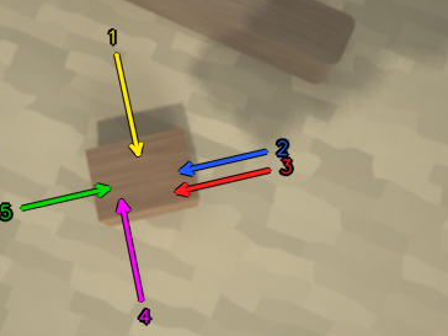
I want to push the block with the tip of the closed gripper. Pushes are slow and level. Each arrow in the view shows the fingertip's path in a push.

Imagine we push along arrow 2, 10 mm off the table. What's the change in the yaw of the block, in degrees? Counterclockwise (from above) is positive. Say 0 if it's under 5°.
0
